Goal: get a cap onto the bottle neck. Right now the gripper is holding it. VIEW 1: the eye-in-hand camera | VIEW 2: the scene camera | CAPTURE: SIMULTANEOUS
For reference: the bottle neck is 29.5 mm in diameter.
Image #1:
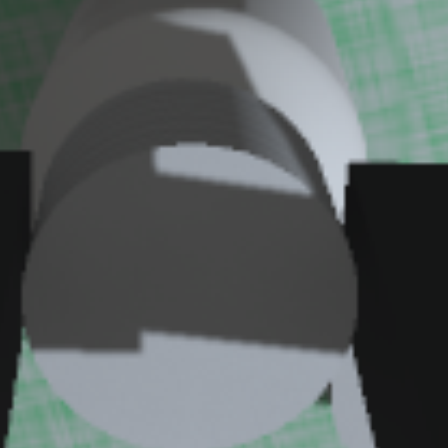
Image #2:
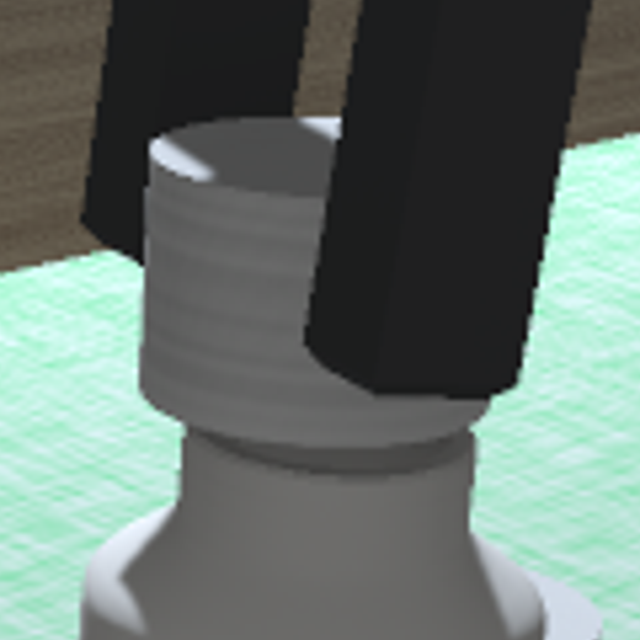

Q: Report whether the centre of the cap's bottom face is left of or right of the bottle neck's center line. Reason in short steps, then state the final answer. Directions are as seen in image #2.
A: Leading end at [312, 395], bottle neck at [331, 426]
Gap along the axis ≈ 3.7 mm
Pushed straight on, it lands at [309, 430]
Its miss has a component of 21.3 px left
Scale that way ≈ 10.05 px/mm
Offset = 21.3 / 10.05 = 2.1 mm
Answer: Left
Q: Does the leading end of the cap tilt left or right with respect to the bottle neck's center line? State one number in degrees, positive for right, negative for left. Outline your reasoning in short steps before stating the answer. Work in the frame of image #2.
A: Leading end at [312, 395]
20 mm back along its center line: [327, 196]
If it were straight, that would be at [332, 199]
The difference has a component of 5.4 px left
At about 10.37 px/mm, that's 5.4 / 10.37 = 0.5 mm
Its back end leans asin(0.5 / 20) = 1° that way, so its leading end points right
Answer: +1
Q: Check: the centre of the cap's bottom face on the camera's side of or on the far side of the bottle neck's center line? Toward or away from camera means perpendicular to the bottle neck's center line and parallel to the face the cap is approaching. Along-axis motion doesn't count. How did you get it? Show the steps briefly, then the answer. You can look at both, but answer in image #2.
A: Image #2: leading end at [312, 395], bottle neck at [331, 426]
Image #1: leading end at [184, 216], bottle neck at [189, 227]
Let g be the gap along the axis, d the offset away from image #2's camera, and s the offset to the right in image #2
s ≈ -2.1 mm
In image #2 it looks 2.8 mm out along the axis: 0.94 g + 0.33 d = 2.8
In image #1 it looks -0.7 mm across the axis (right is positive): 0.87 d - 0.5 s = -0.7
Solving: g = 3.7 mm, d = -2.0 mm
Answer: Camera's side
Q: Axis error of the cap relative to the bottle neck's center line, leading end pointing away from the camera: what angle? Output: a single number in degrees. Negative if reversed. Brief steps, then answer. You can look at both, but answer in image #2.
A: If it were straight, the cap would be seen about 71° from end-on
It's seen about 73° from end-on
Its back end leans 73 - 71 = 2° away from the camera, so its leading end points towards the camera
Answer: -2
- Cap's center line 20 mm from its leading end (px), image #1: [188, 287]
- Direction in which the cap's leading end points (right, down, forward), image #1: [0.00, -0.28, 0.96]
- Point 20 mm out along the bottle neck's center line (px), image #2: [350, 232]
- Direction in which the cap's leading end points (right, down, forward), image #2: [-0.03, 0.91, 0.41]
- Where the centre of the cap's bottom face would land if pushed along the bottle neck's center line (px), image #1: [185, 205]
